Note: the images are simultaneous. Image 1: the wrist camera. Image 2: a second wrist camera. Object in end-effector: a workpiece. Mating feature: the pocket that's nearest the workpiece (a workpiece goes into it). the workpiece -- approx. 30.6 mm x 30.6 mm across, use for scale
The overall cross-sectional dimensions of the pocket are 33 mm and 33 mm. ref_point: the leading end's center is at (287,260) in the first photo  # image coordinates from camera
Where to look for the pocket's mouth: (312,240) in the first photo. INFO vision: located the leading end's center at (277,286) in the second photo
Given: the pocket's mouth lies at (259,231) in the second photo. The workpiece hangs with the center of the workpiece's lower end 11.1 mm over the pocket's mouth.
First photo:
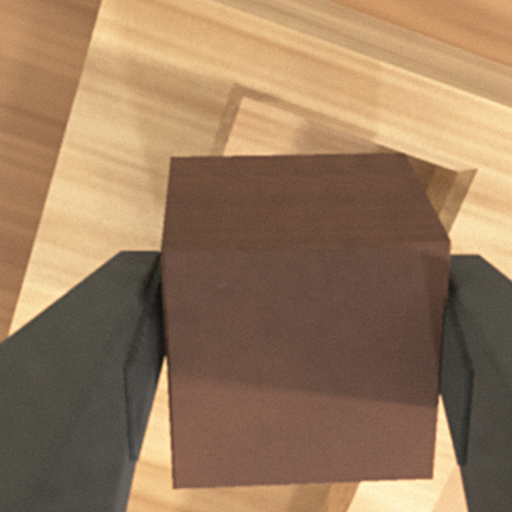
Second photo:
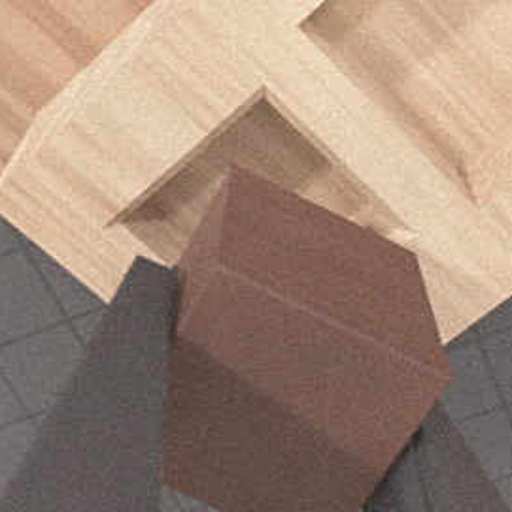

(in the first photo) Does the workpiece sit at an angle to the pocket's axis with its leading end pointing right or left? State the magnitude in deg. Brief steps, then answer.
Leading end at (287,260)
20 mm back along its center line: (299,330)
If it were straight, that would be at (285,326)
The difference has a component of 13.9 px right
At about 8.41 px/mm, that's 13.9 / 8.41 = 1.7 mm
Its tail end leans asin(1.7 / 20) = 5° that way, so its leading end points left
Answer: Left, 5°
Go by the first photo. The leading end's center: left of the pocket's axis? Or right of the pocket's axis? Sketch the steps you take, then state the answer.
Leading end at (287,260), pocket at (312,240)
Gap along the axis ≈ 11.1 mm
Pushed straight in, it lands at (288,230)
Its miss has a component of 24.2 px left
Scale that way ≈ 6.79 px/mm
Offset = 24.2 / 6.79 = 3.6 mm
Answer: Left
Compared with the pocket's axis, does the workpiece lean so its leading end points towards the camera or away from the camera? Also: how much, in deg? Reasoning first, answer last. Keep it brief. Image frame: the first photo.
Leading end at (287,260)
20 mm back along its center line: (299,330)
If it were straight, that would be at (285,326)
The difference has a component of 4.1 px away from the camera
At about 7.53 px/mm, that's 4.1 / 7.53 = 0.5 mm
Its tail end leans asin(0.5 / 20) = 1° that way, so its leading end points towards the camera
Answer: Towards, 1°
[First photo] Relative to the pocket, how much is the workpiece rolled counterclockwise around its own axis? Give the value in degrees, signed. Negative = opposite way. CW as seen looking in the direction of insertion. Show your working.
Across its leading end, its midline runs from (178,262) to (395,257)
Matched to the pocket, that would run from (183,229) to (387,289)
So it's rolled about 19° counterclockwise
Answer: +19
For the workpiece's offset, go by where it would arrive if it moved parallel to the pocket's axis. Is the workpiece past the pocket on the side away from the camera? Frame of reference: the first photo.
No
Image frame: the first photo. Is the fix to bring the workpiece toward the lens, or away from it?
Away from the lens, 1.6 mm.
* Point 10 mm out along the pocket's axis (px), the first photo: (313,267)
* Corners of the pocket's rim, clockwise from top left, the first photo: (242,100), (460,176), (376,366), (173,301)
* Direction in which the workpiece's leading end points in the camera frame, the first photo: [-0.07, -0.41, 0.91]
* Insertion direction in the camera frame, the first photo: [0.01, -0.38, 0.92]
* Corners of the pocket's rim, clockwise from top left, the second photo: (117,229), (263,101), (400,234), (255,348)
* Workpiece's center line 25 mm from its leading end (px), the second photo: (273,394)
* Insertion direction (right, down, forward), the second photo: [0.00, -0.33, 0.94]
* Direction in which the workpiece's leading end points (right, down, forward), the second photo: [0.06, -0.27, 0.96]
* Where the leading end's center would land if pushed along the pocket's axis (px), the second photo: (274,247)
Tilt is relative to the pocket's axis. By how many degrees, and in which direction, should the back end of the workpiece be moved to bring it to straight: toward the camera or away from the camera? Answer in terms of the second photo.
4°, away from the camera
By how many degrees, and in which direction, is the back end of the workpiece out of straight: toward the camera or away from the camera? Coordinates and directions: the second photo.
4°, toward the camera
